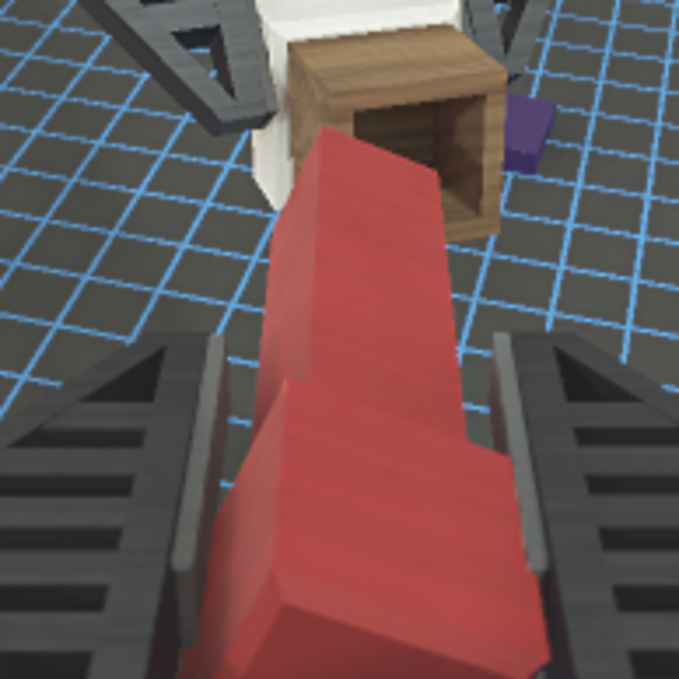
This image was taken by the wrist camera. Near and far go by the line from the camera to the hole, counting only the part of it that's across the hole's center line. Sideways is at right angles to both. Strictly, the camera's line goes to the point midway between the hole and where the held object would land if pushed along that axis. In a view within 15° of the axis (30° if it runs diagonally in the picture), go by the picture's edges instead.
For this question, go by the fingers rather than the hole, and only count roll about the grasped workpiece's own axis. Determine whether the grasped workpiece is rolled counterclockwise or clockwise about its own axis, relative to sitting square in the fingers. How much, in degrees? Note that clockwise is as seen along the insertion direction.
Clockwise, 24°
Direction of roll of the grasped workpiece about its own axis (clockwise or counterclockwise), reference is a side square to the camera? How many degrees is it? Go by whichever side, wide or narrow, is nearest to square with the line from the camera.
Clockwise, 24°
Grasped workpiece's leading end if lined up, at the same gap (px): (432, 180)
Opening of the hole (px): (419, 166)
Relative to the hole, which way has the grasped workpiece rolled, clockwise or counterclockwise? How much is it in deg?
Clockwise, 24°
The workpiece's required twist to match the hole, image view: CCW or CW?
CCW
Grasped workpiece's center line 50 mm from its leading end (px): (353, 619)
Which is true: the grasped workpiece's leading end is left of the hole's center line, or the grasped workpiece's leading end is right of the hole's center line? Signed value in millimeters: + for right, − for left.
-6.2
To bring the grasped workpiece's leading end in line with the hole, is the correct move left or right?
Right
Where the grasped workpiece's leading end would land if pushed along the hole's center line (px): (343, 185)
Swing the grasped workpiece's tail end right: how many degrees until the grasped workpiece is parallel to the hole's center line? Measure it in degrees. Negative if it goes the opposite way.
+16
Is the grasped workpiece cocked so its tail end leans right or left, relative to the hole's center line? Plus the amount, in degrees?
Left, 16°
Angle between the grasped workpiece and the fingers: 1°
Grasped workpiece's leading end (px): (354, 200)
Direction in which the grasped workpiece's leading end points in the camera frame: [0.00, -0.52, 0.86]
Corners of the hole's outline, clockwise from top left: (353, 111), (485, 93), (481, 218), (355, 238)
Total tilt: 18°
